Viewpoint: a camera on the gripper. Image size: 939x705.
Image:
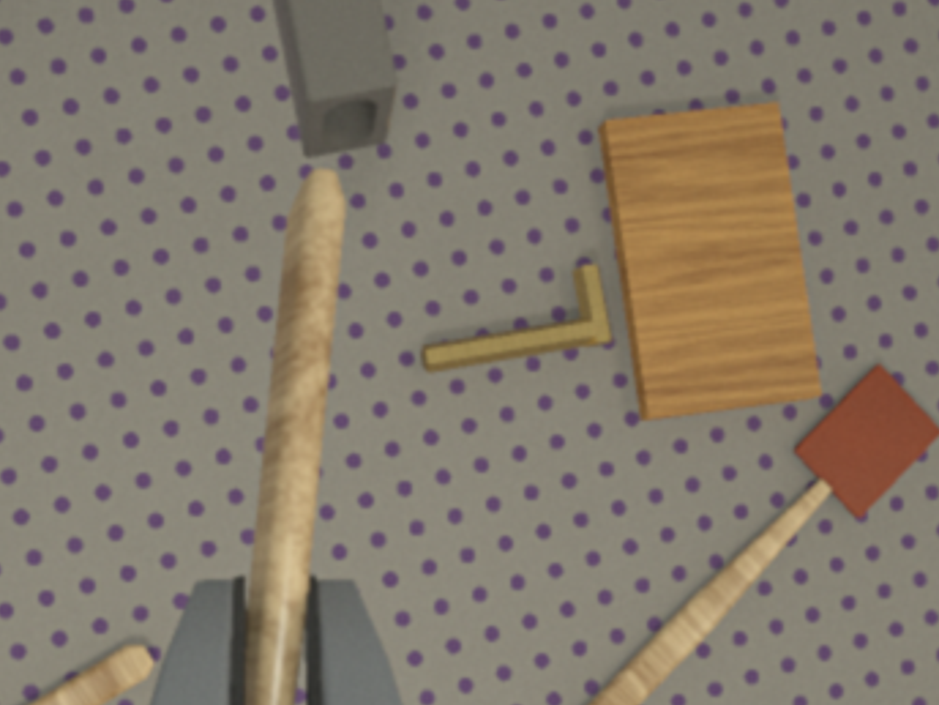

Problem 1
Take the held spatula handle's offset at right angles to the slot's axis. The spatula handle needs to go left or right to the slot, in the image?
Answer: Right
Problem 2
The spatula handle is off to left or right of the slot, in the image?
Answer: Left
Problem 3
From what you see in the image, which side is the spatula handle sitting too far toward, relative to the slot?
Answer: The left
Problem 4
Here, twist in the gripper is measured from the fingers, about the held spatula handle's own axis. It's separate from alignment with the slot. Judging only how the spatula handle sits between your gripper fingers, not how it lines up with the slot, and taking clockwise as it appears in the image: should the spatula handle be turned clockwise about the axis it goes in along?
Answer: No
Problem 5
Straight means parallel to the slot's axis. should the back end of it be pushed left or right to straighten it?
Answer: right
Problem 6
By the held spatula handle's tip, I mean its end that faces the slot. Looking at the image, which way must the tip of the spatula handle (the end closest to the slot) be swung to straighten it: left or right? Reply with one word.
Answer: left
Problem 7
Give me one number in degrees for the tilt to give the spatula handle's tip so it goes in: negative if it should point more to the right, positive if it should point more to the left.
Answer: +17°
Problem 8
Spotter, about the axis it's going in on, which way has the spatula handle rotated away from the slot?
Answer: Clockwise
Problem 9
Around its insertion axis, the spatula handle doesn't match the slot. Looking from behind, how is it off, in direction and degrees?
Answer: Clockwise by 17°
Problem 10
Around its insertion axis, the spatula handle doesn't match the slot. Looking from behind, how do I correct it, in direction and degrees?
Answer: Counter-clockwise by 17°
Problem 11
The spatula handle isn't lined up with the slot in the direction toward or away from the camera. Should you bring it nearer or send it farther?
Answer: Nearer
